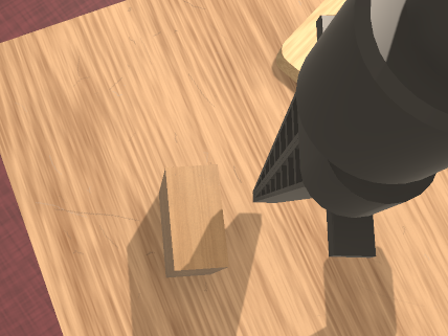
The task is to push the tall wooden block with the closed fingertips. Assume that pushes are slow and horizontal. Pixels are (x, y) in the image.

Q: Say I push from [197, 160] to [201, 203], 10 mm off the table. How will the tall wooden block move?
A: It slides, and turns clockwise by about 10° (seen from above).
